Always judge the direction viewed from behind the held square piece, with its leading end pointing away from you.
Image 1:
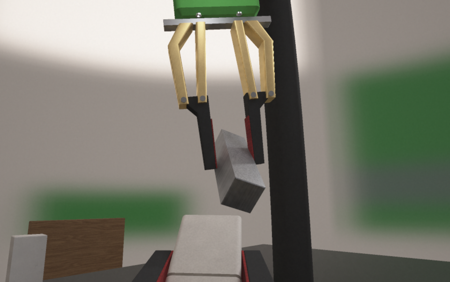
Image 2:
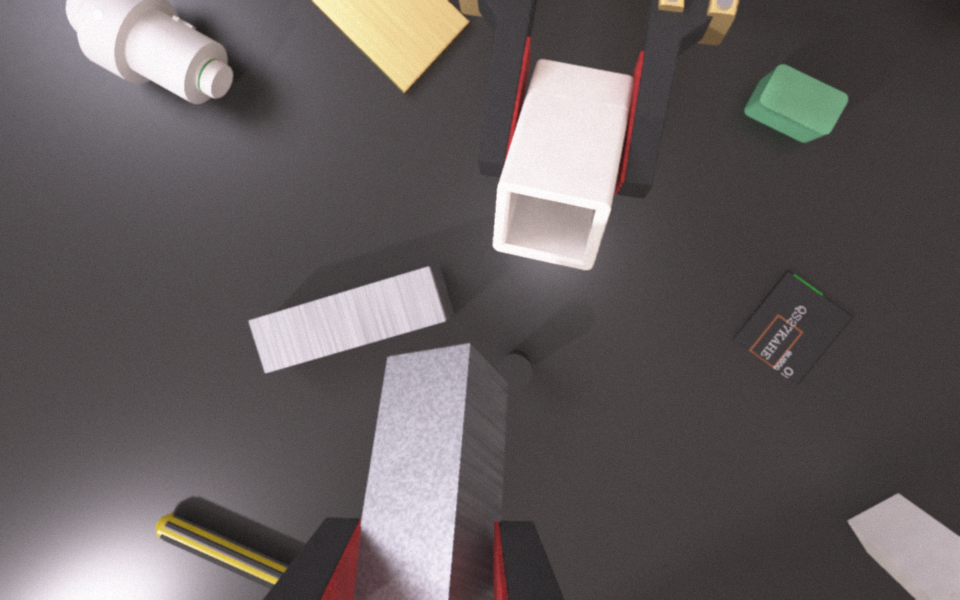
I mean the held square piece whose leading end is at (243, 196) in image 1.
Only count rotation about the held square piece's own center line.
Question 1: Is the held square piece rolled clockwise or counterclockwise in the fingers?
counterclockwise

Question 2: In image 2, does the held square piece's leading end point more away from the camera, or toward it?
away
